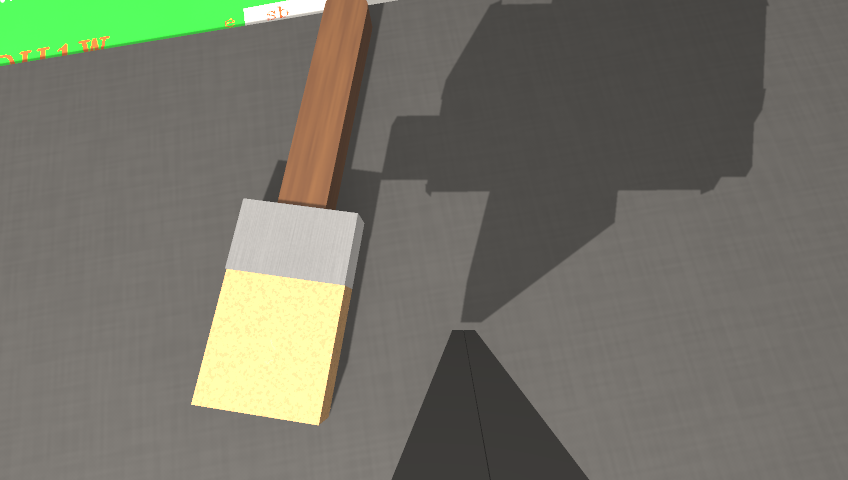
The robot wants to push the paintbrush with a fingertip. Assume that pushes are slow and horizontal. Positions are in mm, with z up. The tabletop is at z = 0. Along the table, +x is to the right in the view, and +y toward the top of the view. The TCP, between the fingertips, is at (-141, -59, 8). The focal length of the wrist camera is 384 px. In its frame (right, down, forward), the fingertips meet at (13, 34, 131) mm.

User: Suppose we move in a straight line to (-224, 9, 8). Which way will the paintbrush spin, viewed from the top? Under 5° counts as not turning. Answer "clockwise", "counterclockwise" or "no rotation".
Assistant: no rotation
